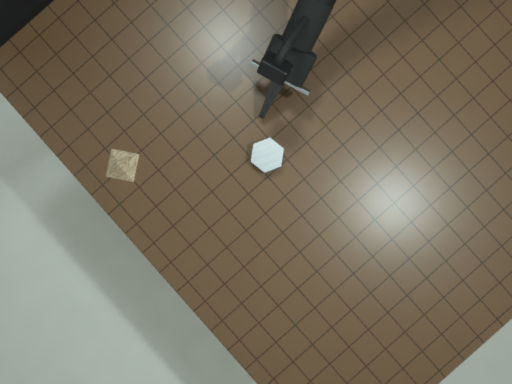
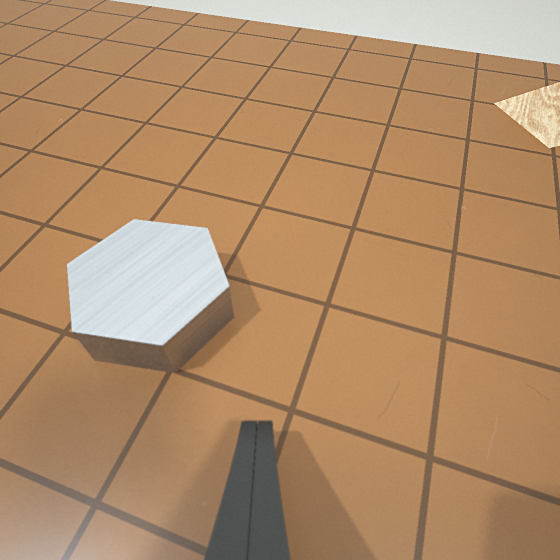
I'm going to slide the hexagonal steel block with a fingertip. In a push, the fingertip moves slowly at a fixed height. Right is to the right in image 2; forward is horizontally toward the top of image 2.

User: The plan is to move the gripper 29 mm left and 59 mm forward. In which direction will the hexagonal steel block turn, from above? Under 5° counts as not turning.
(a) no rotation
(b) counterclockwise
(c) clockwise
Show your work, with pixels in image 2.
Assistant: The push goes from (257, 428) to (184, 267).
In image 2, it goes mostly up.
The center of mass is at (153, 291). Projected to the push's height, it's at (151, 286).
The push's line passes right of the center of mass.
Pushing up, right of the center of mass, turns it counterclockwise.
Answer: b
